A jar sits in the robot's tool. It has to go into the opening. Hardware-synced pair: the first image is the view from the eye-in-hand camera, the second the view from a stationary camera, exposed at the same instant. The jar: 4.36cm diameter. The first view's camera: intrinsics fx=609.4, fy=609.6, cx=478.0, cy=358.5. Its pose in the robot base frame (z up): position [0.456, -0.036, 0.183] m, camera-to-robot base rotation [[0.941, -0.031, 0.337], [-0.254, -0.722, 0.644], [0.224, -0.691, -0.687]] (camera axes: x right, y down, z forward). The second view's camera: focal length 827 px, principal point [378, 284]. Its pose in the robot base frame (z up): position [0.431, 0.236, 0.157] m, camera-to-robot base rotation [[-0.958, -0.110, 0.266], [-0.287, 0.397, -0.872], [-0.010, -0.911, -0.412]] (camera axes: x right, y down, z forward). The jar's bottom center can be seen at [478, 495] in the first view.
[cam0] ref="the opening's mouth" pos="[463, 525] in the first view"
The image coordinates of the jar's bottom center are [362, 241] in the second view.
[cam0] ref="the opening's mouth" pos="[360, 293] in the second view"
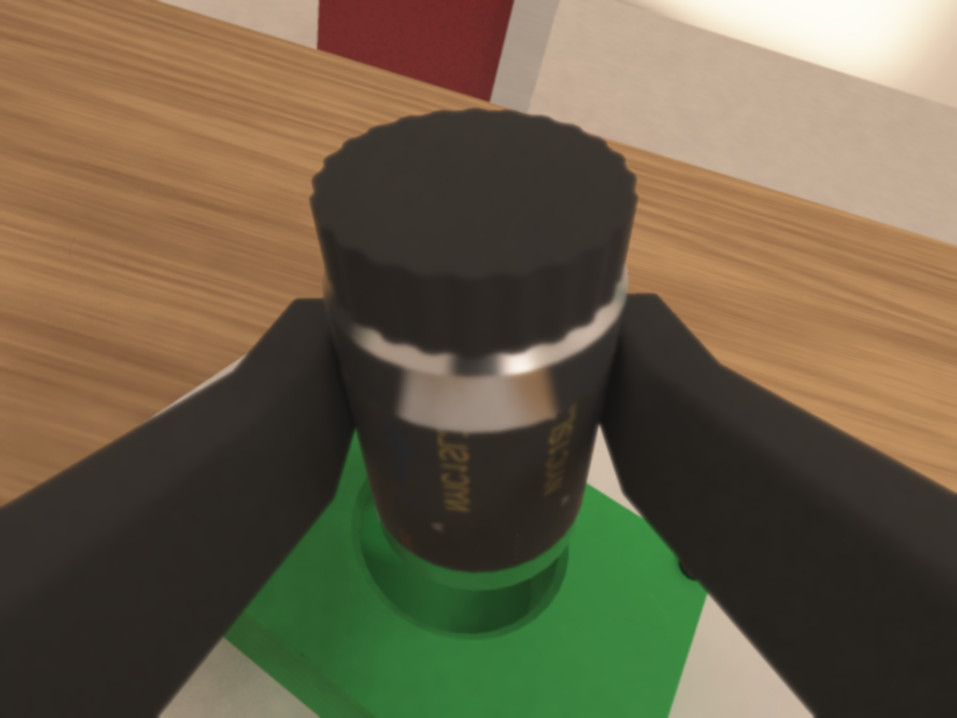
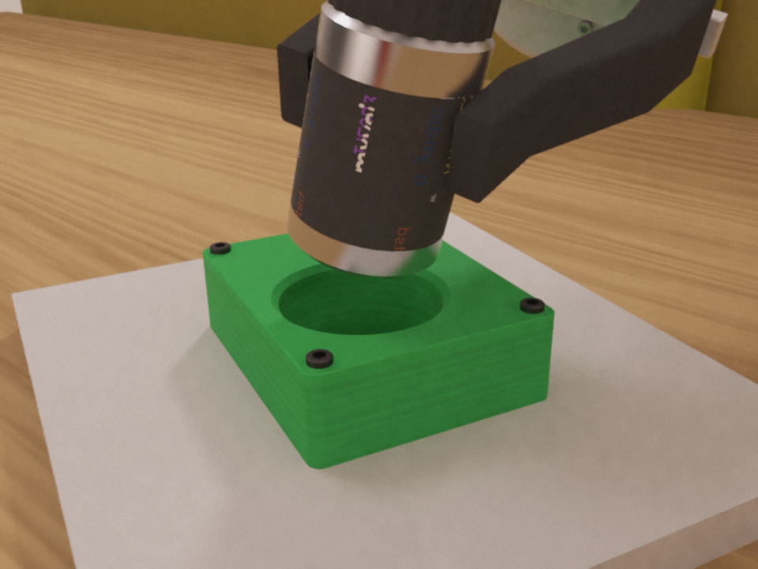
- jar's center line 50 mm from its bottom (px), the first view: [476, 325]
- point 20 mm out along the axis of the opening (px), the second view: [359, 228]
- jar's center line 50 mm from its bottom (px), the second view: [398, 70]
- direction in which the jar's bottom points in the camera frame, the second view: [-0.20, 0.84, 0.50]
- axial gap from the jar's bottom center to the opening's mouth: 16 mm
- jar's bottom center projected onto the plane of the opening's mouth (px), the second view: [363, 291]
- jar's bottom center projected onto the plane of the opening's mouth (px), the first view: [463, 531]
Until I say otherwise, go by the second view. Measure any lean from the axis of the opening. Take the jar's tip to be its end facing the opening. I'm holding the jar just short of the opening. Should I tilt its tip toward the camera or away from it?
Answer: Toward the camera.
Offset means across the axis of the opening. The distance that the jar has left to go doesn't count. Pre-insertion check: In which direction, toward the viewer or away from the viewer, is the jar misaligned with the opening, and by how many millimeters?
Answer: Away from the viewer, 1 mm
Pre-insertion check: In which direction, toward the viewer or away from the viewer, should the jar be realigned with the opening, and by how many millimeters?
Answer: Toward the viewer, 1 mm
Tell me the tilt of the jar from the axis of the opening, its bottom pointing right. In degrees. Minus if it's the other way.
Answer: -12
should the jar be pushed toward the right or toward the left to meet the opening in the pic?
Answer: toward the left
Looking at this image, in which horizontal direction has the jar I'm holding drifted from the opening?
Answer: To the right.
